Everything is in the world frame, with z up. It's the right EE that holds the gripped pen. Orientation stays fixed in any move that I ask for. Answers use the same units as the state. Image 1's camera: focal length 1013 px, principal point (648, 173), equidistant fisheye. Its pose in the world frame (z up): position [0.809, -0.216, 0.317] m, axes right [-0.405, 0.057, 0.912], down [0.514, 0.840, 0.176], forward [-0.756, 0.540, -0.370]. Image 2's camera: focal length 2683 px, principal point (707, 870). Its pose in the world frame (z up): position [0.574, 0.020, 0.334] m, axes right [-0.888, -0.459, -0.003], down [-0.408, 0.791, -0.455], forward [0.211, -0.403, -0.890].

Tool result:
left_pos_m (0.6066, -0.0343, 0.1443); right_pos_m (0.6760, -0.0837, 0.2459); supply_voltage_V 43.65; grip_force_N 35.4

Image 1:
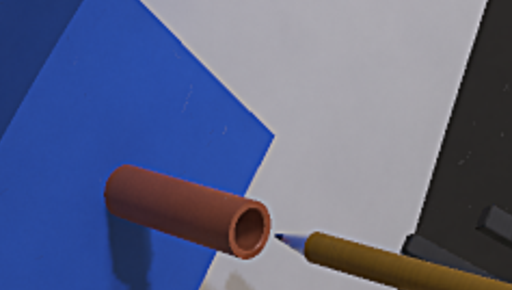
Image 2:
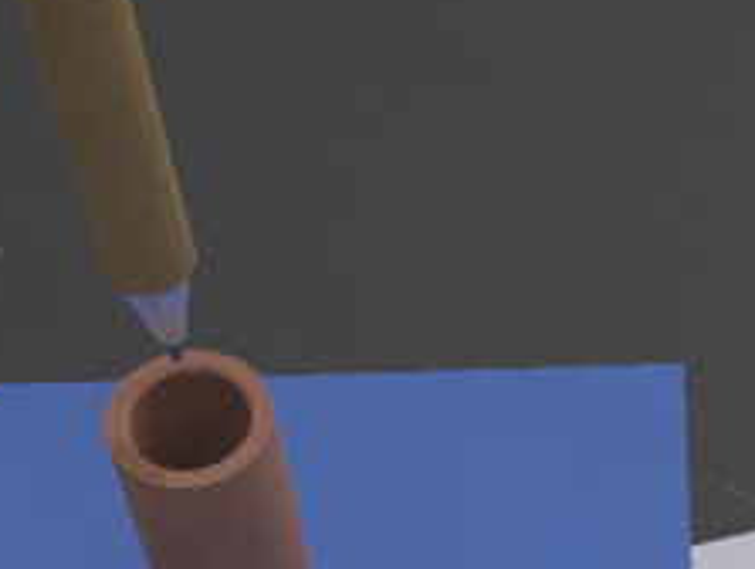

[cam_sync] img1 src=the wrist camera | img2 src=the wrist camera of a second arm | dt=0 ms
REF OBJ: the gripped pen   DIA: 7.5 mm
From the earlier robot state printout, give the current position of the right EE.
(0.6760, -0.0837, 0.2459)
